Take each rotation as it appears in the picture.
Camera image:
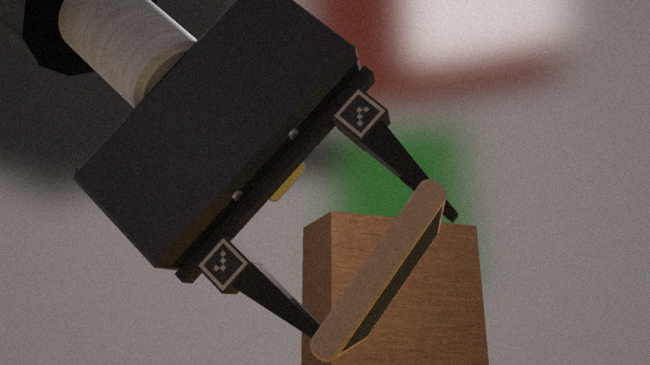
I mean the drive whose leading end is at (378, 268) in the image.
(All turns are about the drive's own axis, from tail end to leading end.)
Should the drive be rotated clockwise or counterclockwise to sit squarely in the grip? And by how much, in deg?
clockwise, 7 degrees

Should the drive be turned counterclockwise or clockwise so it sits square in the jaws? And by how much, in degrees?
clockwise, 7 degrees
